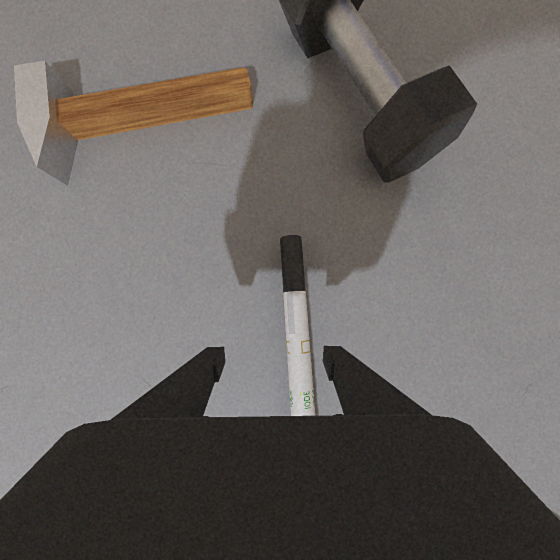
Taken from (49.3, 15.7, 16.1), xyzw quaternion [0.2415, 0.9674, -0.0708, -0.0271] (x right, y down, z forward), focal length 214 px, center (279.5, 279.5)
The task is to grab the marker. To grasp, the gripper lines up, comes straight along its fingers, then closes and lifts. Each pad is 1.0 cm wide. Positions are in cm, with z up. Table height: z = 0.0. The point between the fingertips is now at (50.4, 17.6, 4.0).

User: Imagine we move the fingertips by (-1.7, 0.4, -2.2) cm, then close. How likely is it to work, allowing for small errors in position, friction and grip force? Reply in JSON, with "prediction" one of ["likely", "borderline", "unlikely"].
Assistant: {"prediction": "unlikely"}
